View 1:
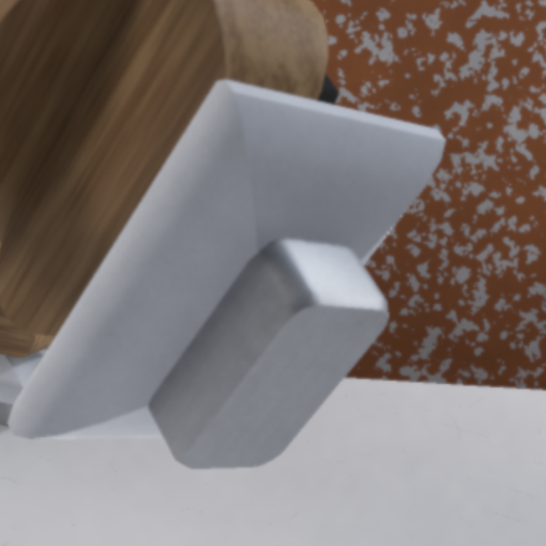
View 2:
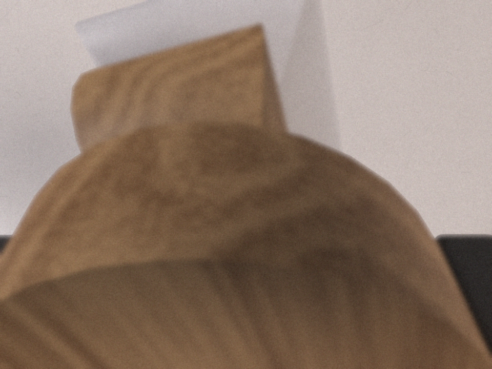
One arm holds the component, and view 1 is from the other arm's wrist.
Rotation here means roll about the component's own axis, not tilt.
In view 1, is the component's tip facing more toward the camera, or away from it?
Toward
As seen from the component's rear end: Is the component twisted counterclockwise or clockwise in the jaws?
Counterclockwise
